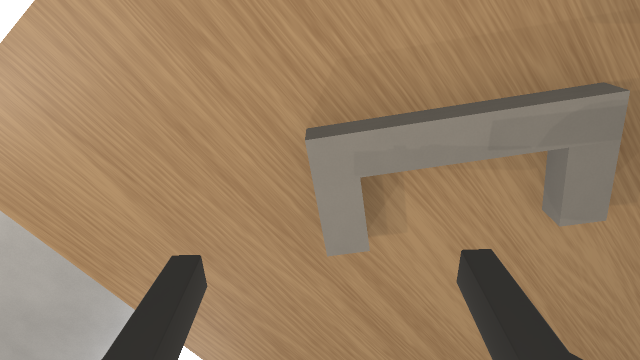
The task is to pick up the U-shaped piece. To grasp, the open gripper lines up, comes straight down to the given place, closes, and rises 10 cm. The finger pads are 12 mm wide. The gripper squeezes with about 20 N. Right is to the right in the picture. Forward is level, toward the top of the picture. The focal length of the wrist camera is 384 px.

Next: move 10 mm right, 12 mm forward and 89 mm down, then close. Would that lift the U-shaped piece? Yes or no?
No
